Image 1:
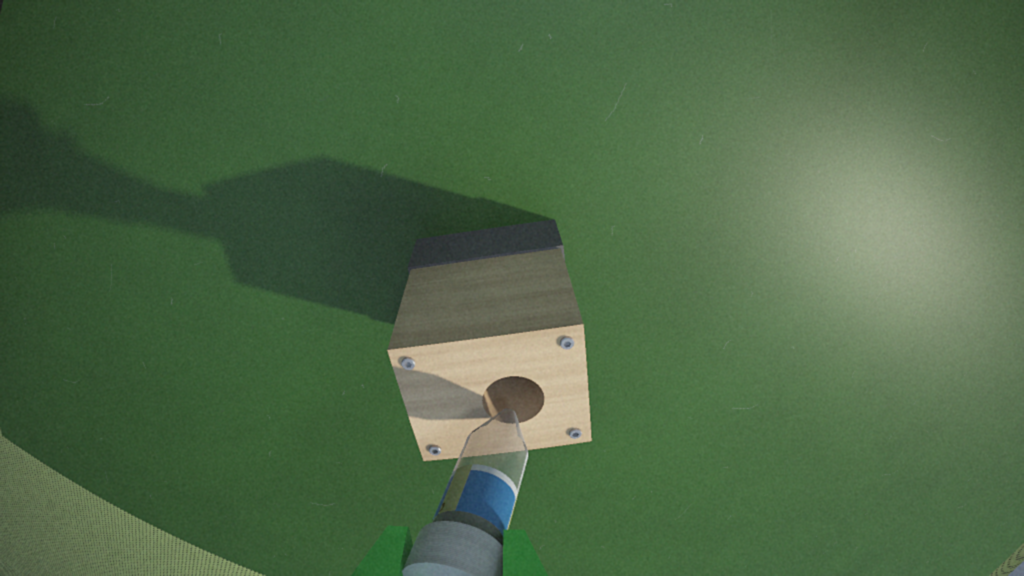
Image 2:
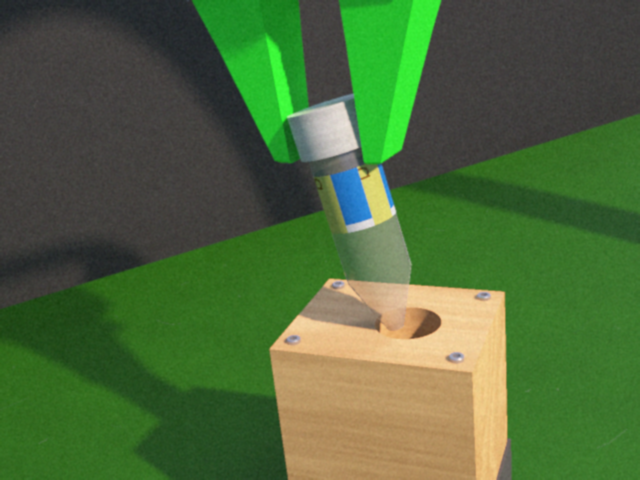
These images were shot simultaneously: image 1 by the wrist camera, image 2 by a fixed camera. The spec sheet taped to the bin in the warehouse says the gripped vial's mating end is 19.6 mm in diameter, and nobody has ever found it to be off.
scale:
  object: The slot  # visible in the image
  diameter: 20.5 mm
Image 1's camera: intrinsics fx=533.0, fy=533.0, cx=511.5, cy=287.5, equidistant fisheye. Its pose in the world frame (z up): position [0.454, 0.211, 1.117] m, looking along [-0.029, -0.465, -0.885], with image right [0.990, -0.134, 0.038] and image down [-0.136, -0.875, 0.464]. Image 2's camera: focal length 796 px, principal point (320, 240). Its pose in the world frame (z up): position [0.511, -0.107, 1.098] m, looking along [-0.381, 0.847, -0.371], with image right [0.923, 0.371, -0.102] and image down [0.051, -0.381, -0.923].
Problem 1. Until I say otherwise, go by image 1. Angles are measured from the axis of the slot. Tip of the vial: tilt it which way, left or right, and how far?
14.1° to the left
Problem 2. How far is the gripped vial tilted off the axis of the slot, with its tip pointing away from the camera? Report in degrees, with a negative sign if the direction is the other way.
1.7
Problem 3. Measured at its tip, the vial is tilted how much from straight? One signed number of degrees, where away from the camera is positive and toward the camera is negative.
+1.7°
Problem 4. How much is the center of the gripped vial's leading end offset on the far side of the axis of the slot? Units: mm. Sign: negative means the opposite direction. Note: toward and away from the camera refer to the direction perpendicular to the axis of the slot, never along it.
5
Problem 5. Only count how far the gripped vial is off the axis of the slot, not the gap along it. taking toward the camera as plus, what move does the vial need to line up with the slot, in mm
+5 mm
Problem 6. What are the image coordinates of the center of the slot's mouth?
(513, 400)
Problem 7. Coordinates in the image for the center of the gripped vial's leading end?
(508, 414)
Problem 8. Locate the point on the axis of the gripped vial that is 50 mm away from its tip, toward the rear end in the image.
(468, 530)
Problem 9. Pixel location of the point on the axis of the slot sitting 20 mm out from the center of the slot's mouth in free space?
(516, 443)
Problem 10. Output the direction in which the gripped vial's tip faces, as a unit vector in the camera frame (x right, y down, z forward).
[0.21, -0.44, 0.88]
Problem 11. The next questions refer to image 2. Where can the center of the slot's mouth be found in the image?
(407, 322)
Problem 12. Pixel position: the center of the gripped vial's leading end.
(395, 327)
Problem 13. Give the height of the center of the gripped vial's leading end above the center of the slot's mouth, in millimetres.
1 mm
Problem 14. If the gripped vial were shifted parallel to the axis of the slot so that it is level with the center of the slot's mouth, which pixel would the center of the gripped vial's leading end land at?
(396, 329)
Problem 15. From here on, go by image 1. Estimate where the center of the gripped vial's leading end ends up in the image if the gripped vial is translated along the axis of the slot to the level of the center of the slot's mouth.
(508, 412)
